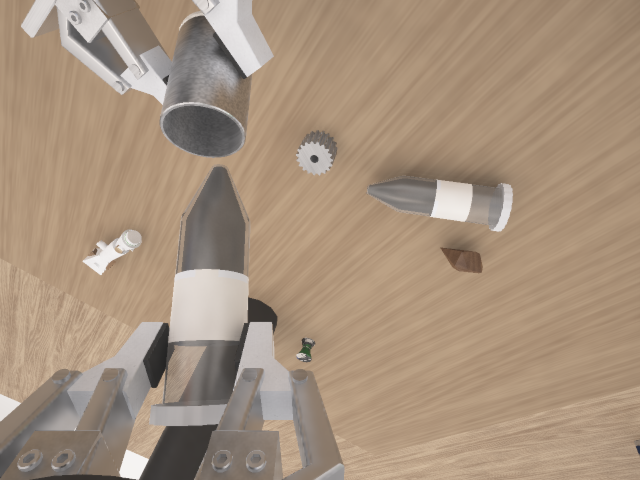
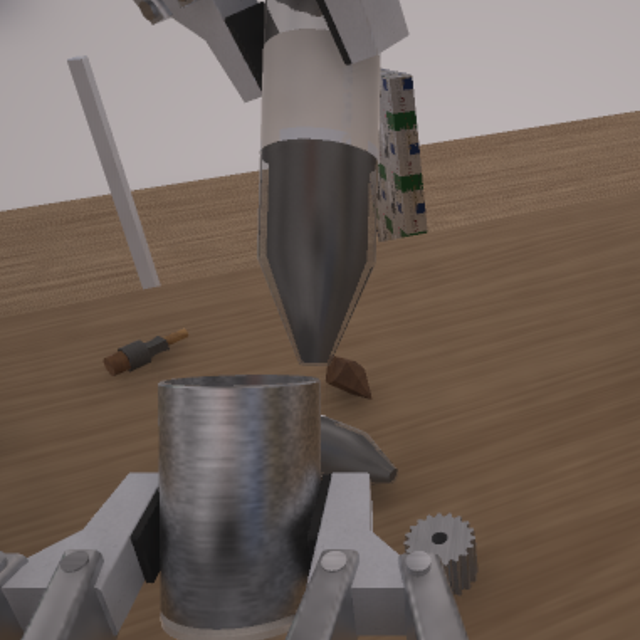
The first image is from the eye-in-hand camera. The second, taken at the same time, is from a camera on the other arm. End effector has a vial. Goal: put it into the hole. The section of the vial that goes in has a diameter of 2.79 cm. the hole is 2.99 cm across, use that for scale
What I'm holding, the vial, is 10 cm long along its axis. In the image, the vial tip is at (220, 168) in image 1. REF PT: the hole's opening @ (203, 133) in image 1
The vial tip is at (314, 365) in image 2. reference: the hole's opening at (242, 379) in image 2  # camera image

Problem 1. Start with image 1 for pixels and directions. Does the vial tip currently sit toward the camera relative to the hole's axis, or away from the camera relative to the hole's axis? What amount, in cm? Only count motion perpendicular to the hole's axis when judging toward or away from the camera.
away, 1.91 cm
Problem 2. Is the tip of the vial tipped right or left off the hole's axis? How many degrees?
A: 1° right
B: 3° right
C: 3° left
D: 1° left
C
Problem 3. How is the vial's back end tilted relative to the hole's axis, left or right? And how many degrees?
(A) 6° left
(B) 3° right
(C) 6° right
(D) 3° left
B
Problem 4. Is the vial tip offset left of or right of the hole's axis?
right
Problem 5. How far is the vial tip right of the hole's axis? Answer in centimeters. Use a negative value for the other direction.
0.83
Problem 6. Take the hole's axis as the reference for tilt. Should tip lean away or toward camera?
away
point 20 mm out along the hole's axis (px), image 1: (196, 176)
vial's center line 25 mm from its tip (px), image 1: (216, 221)
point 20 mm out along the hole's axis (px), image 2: (241, 284)
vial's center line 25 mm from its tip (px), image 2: (317, 261)
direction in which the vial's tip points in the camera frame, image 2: [-0.02, 1.00, -0.05]
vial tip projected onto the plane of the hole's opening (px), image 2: (314, 374)
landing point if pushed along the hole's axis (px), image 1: (220, 164)
